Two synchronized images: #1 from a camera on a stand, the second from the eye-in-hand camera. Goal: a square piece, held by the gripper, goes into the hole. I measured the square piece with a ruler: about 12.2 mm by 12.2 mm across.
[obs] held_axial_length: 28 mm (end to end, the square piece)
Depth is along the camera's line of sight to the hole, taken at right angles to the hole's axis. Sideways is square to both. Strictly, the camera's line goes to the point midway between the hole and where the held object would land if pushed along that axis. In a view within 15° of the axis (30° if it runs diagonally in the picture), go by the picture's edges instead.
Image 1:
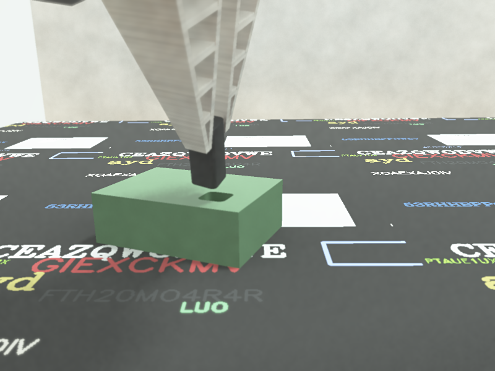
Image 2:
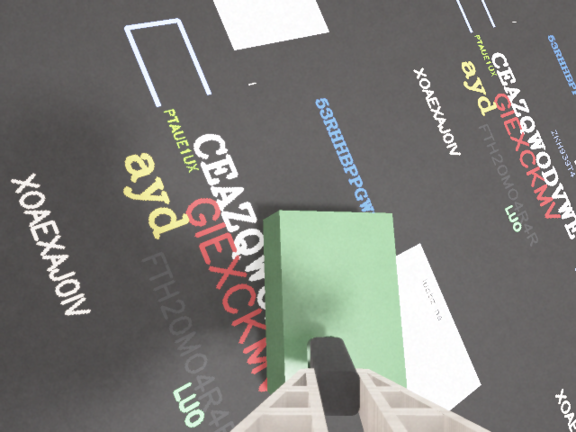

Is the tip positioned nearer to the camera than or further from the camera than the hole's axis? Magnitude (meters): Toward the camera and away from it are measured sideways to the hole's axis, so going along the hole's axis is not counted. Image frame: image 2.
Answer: Nearer, 0.0029 m
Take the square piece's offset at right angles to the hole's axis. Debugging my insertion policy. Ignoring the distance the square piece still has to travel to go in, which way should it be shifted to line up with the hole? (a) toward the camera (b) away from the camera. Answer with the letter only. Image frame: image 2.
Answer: b
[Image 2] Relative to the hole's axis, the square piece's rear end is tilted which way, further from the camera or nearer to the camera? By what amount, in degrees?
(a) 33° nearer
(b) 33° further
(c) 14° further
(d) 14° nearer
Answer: d
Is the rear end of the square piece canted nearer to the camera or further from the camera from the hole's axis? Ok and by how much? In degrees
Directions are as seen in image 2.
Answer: Nearer, 14°
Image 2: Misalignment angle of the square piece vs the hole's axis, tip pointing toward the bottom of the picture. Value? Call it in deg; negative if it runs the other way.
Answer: -17
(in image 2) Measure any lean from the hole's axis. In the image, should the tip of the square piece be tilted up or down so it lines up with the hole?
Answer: down
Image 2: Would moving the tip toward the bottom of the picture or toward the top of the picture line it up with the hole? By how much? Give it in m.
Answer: Down, 0.0007 m
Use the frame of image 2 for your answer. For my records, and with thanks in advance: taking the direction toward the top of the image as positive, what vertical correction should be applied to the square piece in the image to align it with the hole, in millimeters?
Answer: -0.7 mm
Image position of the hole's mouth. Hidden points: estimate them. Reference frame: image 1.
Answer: (216, 196)
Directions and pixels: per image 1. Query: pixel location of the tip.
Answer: (209, 178)
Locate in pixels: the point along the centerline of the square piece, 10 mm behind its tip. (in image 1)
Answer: (207, 159)
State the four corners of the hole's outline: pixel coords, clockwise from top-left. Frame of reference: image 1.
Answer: (195, 199), (209, 191), (235, 194), (222, 202)
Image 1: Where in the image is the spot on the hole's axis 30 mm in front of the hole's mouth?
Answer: (213, 127)
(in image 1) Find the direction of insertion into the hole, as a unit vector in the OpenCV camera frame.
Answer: [0.01, 0.96, 0.28]
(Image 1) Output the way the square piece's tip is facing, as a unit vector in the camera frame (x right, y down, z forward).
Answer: [0.01, 0.79, 0.61]
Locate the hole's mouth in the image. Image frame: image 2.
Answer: (323, 354)
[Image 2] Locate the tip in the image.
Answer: (327, 354)
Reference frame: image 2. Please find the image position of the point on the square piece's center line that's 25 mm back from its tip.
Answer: (336, 388)
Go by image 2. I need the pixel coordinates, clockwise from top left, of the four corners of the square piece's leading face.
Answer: (309, 337), (344, 337), (344, 371), (310, 371)
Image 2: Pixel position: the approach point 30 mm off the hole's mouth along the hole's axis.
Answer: (365, 375)
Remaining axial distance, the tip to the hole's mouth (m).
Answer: 0.0084 m
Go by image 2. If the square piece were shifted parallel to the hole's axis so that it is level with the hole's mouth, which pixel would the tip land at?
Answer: (317, 349)
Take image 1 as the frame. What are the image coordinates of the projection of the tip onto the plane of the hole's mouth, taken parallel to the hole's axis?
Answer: (209, 197)
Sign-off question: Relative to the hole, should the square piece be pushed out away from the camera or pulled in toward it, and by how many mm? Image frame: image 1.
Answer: Out away from the camera, 1.1 mm
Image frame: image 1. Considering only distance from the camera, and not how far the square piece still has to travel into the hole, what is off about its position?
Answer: It is too close to the camera
